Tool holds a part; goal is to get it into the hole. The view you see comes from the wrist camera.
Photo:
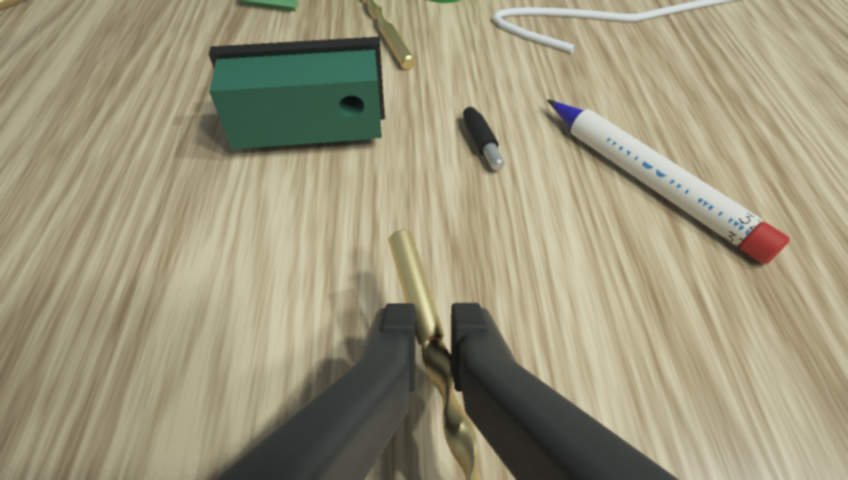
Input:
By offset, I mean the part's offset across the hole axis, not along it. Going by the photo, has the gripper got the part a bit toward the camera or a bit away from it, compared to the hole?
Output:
A bit toward the camera, 6.8 mm.
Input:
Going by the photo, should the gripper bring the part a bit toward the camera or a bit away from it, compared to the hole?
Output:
A bit away from the camera, 6.8 mm.
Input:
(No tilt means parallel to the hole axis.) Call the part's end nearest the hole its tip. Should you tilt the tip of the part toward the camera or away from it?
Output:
away
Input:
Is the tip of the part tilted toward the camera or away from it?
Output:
toward
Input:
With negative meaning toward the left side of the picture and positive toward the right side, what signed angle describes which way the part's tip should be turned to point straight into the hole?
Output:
+10°
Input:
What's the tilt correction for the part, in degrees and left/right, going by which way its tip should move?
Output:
10° right
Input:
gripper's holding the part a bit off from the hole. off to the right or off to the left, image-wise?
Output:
to the right
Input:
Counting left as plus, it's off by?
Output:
-12.2 mm
